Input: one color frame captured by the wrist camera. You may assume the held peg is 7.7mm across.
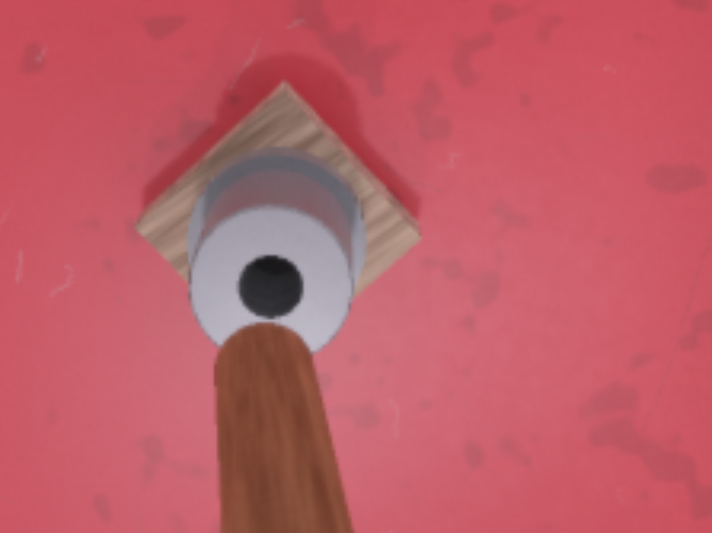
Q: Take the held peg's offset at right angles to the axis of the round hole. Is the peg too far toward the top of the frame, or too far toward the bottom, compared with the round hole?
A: Too far toward the top

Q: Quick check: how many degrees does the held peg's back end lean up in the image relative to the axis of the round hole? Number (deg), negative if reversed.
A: 0

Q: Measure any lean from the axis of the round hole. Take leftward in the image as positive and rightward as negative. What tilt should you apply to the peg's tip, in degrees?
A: -5°

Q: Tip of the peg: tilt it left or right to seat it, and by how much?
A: Right by 5°

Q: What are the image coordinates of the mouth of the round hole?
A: (270, 287)

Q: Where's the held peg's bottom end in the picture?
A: (263, 367)

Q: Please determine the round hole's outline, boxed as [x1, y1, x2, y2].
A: [238, 255, 303, 318]

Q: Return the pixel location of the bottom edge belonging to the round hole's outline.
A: (270, 318)

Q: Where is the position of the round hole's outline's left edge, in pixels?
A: (238, 287)

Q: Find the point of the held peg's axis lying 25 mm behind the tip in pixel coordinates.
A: (283, 506)

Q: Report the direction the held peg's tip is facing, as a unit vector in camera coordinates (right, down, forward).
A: [-0.09, -0.15, 0.98]

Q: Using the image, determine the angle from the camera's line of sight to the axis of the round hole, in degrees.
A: 17 degrees

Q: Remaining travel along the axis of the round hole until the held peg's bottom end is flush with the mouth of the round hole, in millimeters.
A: 65 mm

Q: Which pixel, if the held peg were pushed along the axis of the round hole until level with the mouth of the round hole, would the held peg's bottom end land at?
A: (286, 185)

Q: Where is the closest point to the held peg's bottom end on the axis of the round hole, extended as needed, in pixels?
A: (239, 521)
